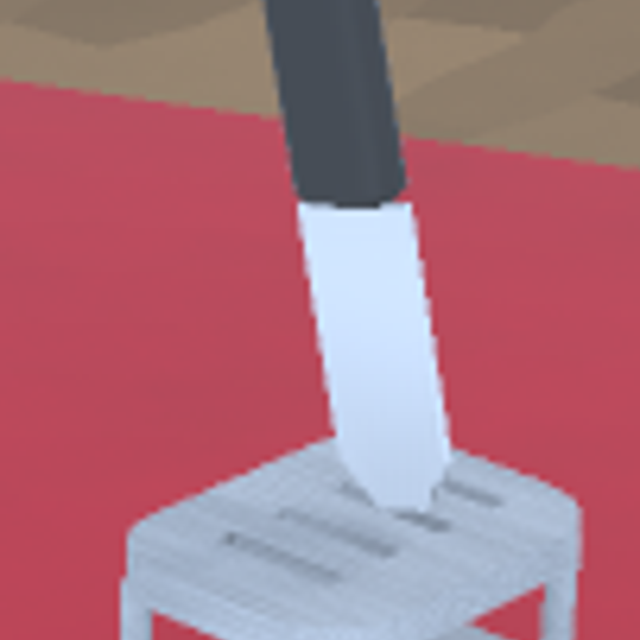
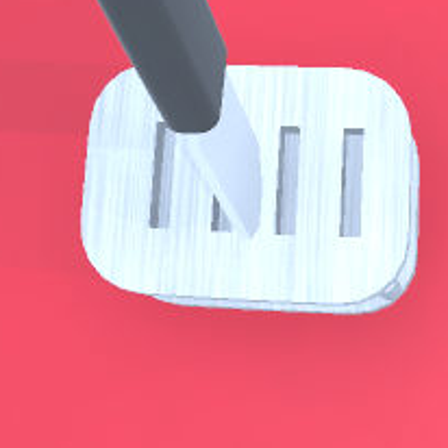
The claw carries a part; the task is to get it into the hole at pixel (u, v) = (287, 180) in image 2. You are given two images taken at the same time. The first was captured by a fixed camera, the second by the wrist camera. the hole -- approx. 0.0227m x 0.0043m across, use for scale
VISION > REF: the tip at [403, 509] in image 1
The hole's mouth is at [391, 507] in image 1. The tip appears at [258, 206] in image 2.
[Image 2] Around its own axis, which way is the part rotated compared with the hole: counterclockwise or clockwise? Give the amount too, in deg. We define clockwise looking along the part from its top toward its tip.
Counterclockwise, 1.7 degrees
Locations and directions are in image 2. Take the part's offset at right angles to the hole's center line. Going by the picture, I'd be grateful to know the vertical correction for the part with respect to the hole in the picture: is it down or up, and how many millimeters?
Up, 6.3 mm
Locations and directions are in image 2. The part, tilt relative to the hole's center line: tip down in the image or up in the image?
Down
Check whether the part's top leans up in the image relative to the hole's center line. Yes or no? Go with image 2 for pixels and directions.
Yes
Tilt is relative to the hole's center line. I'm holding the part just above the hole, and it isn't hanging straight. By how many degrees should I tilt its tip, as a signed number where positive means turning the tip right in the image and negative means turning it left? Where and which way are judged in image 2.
-2.2°
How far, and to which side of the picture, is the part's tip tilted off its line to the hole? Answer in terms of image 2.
2.2° to the right
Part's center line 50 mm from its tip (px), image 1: [352, 200]
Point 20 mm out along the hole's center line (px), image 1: [399, 391]
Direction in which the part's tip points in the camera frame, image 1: [0.20, 0.94, 0.28]
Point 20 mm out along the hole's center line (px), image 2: [270, 161]
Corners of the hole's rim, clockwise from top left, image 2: [280, 126], [300, 126], [295, 235], [274, 234]
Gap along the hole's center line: 3.5 mm
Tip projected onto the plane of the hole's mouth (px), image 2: [261, 209]
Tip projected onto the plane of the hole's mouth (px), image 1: [402, 529]
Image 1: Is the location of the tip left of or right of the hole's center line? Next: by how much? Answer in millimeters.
Right, 1.9 mm
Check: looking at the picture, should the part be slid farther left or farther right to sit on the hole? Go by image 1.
Farther left
